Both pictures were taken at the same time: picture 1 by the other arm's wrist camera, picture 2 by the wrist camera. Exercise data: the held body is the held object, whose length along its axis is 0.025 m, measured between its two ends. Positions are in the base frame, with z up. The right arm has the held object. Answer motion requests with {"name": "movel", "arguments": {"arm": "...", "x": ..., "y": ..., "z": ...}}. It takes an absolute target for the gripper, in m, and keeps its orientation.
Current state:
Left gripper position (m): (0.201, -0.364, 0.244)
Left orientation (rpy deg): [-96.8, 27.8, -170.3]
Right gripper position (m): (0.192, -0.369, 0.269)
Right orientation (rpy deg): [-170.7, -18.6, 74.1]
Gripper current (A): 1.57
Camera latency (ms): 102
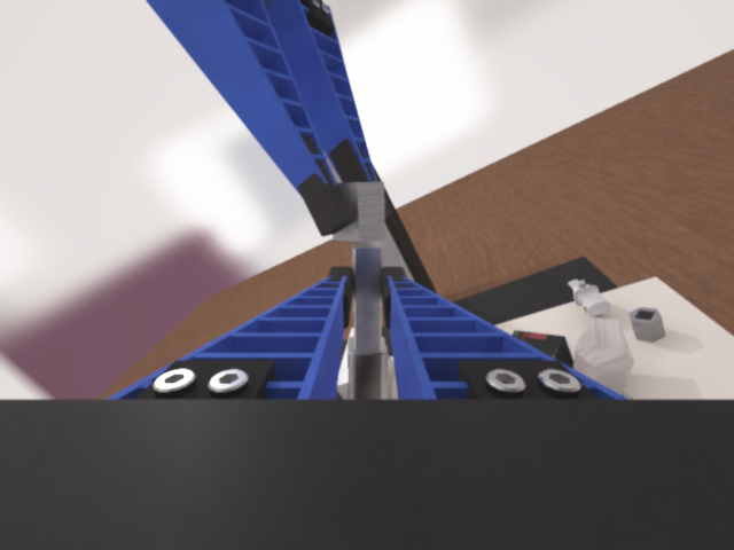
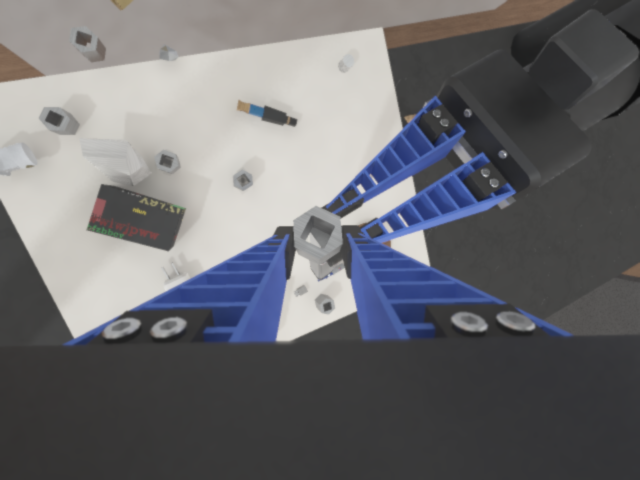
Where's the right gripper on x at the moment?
0.192
